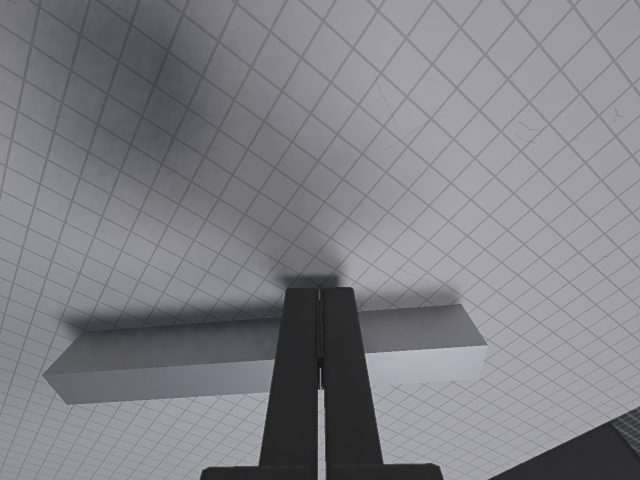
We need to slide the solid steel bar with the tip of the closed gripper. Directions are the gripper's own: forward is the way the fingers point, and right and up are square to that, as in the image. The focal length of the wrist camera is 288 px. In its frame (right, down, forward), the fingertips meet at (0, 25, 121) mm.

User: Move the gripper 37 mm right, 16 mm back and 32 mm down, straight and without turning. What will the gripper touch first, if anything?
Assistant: The solid steel bar

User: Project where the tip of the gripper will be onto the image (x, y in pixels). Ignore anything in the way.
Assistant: (409, 381)

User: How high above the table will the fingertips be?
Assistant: 25 mm
